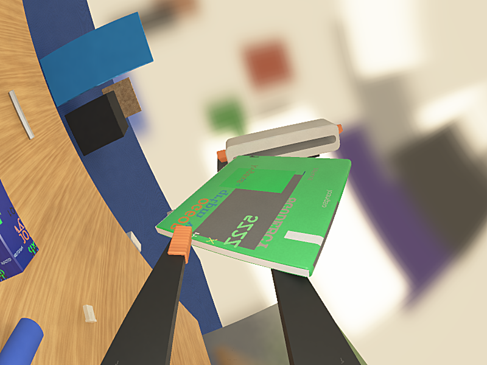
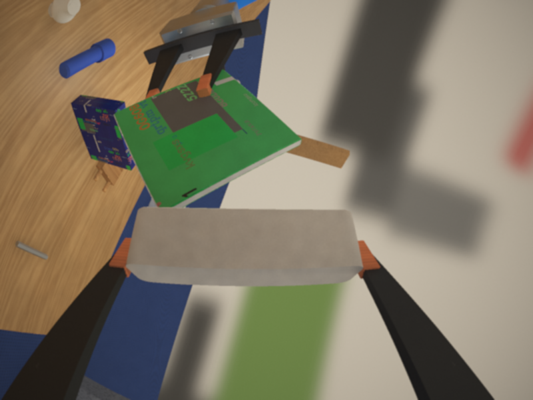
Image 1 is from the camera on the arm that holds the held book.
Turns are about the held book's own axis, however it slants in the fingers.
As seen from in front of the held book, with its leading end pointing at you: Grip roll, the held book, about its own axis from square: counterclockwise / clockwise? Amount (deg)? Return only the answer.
18 degrees clockwise

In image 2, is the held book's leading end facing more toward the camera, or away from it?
toward

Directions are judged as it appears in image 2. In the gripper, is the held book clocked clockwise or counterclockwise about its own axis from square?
clockwise

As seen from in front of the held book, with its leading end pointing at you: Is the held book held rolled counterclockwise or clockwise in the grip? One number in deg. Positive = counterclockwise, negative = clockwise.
-18
